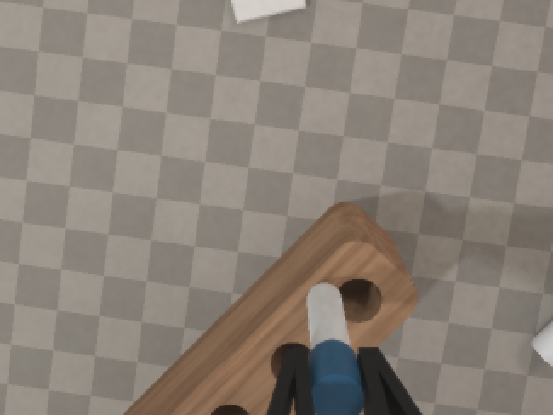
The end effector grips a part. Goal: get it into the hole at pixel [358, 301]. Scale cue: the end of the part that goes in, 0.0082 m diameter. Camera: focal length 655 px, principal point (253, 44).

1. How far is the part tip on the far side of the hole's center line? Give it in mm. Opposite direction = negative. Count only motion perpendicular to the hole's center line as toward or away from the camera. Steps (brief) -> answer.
Tip at (324, 297), hole at (358, 301)
Gap along the axis ≈ 1.1 mm
Pushed straight in, it lands at (323, 295)
Its miss has a component of 12.3 px closer to the camera
Scale that way ≈ 4.01 px/mm
Offset = 12.3 / 4.01 = 3.1 mm
Answer: -3.1
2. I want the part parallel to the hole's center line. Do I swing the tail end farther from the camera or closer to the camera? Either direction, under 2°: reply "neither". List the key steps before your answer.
If it were straight, the part would be seen about 27° from end-on
It's seen about 27° from end-on
Its tail end leans 27 - 27 = 0°
Answer: neither
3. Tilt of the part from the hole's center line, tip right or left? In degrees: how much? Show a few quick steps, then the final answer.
Tip at (324, 297)
30 mm back along its center line: (333, 374)
If it were straight, that would be at (336, 374)
The difference has a component of 2.4 px left
At about 5.23 px/mm, that's 2.4 / 5.23 = 0.5 mm
Its tail end leans asin(0.5 / 30) = 1° that way, so its tip points right
Answer: Right, 1°
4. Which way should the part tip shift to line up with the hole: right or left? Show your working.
Tip at (324, 297), hole at (358, 301)
Gap along the axis ≈ 1.1 mm
Pushed straight in, it lands at (323, 295)
Its miss has a component of 33.0 px left
Scale that way ≈ 4.2 px/mm
Offset = 33.0 / 4.2 = 7.9 mm
Answer: Right
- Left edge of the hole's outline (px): (335, 305)
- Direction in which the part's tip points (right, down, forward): [0.05, -0.10, 0.99]
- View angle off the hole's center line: 28°
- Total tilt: 1°
